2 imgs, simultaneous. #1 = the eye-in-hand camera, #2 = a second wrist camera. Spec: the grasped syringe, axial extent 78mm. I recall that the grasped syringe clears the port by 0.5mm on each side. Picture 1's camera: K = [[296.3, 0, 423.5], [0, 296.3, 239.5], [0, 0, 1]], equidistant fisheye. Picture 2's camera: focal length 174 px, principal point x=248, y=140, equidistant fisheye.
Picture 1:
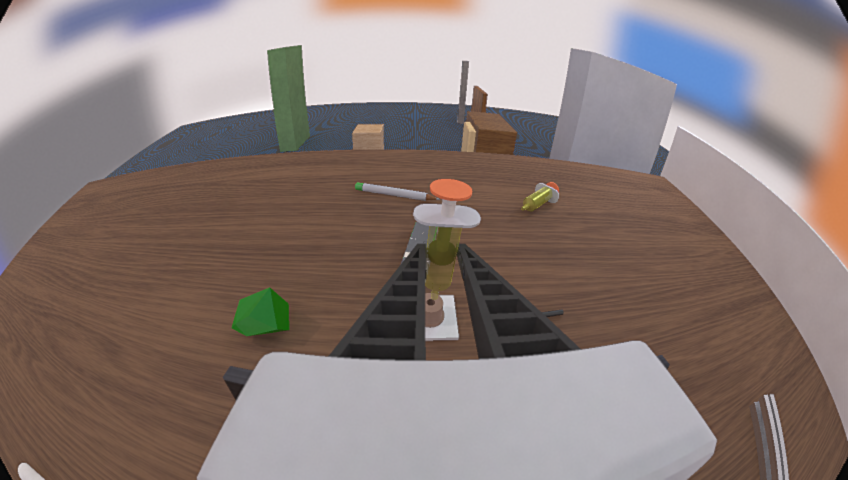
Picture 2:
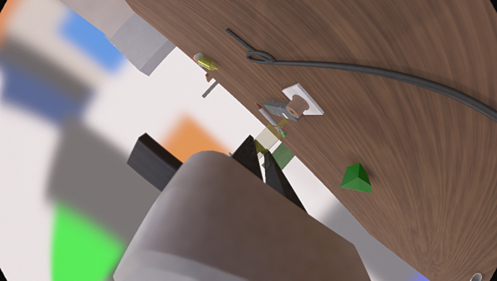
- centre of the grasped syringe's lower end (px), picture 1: x=434, y=297
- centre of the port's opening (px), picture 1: x=430, y=302
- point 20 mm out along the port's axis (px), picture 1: x=432, y=282
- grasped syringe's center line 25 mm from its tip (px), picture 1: x=438, y=269
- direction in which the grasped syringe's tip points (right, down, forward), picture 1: [-0.08, 0.80, 0.60]
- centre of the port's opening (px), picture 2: x=292, y=112
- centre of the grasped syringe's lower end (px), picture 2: x=286, y=119
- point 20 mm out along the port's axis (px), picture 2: x=279, y=126
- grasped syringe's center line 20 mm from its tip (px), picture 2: x=272, y=133
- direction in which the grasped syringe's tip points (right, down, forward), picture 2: [0.70, -0.71, 0.00]
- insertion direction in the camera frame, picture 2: [0.67, -0.74, 0.02]
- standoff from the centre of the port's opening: 11 mm
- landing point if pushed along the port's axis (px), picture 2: x=293, y=111
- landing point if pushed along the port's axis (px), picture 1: x=433, y=308
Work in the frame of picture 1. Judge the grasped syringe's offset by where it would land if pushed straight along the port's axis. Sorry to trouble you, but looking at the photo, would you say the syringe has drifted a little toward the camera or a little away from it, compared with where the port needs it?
toward
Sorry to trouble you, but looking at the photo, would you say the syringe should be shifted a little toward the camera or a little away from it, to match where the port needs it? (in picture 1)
away
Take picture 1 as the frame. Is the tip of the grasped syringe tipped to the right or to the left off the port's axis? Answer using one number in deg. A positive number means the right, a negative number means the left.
-2.4
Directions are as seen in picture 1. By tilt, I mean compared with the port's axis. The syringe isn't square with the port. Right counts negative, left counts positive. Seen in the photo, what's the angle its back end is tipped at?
-2.4°
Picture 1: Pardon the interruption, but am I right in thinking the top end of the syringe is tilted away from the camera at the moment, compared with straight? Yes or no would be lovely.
Yes
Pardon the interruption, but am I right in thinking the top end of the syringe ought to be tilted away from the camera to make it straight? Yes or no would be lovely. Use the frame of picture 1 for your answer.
No
